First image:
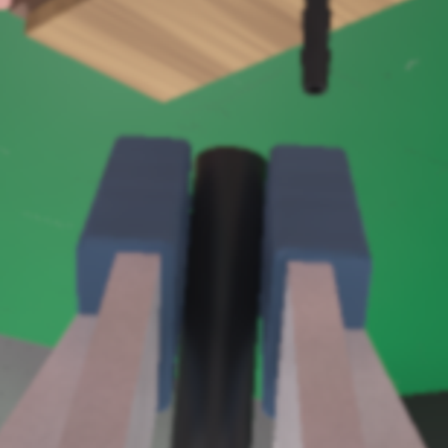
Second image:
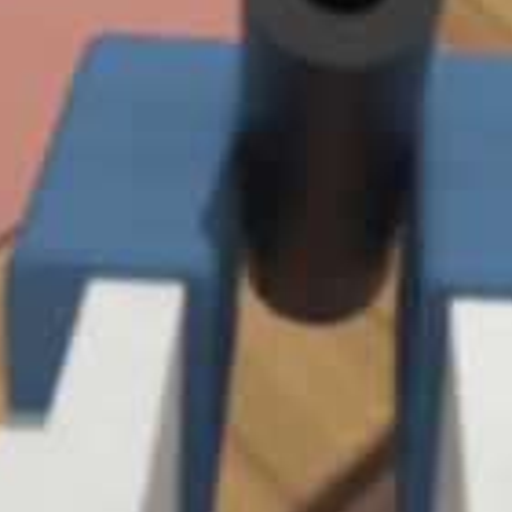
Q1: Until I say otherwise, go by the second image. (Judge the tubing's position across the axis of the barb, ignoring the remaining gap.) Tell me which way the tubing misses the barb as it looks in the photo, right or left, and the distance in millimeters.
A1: Right, 11 millimeters
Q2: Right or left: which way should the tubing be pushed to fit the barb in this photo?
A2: It should be pushed to the left.
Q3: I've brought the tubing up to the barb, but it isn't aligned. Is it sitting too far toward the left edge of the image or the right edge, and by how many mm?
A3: The right edge, 11 mm
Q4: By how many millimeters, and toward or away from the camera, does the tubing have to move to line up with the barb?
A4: 2 mm toward the camera.
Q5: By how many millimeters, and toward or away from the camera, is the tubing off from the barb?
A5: 2 mm away from the camera.
